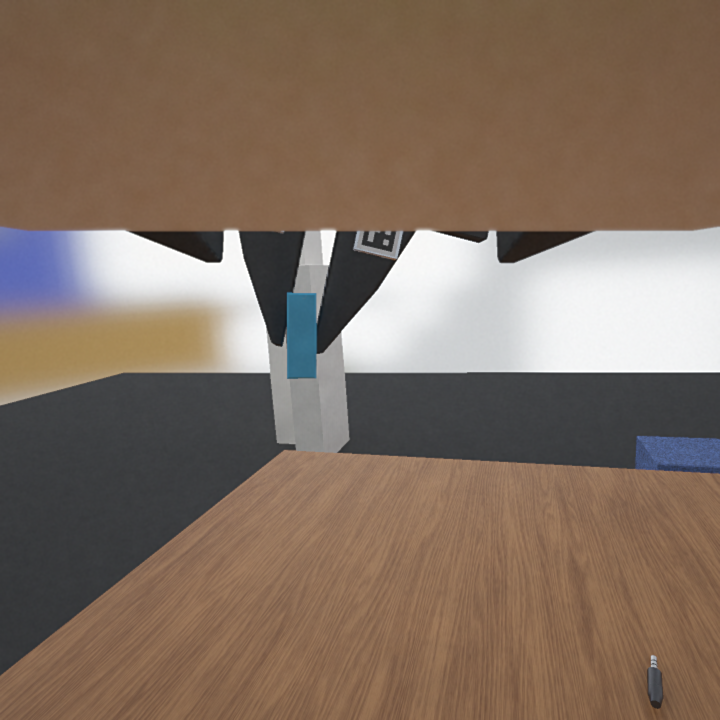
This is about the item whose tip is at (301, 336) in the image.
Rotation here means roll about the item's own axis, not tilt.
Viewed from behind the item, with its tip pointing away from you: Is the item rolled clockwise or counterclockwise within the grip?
clockwise
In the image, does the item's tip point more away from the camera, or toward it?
toward
